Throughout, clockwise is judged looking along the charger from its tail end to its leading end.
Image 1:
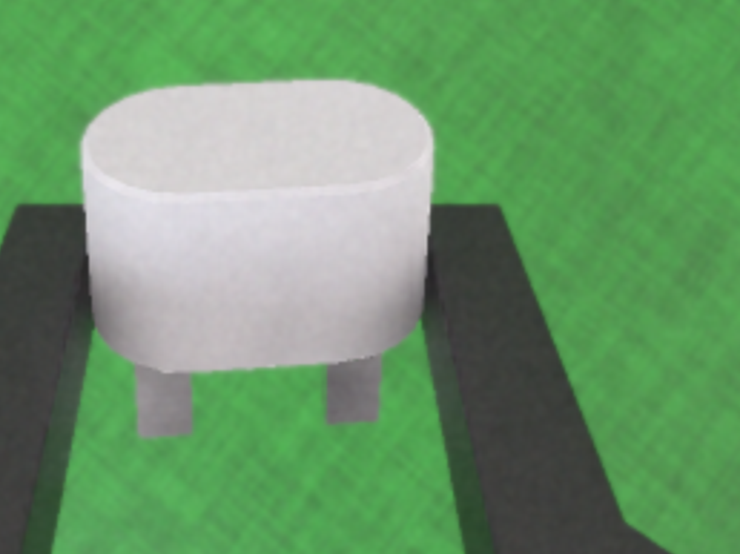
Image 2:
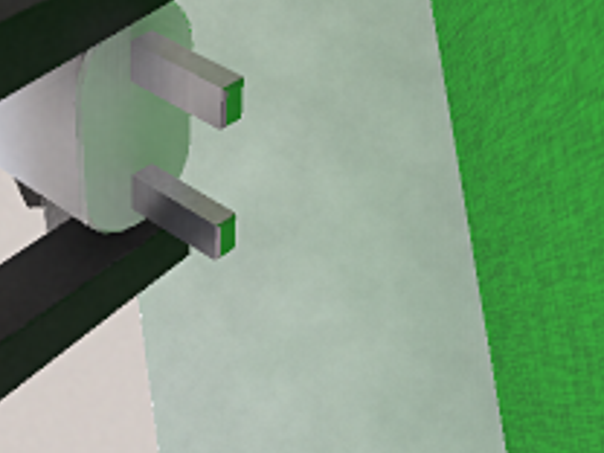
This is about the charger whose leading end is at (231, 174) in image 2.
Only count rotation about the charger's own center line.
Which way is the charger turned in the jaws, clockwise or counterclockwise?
counterclockwise
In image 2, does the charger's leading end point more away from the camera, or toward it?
toward
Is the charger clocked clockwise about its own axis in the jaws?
no
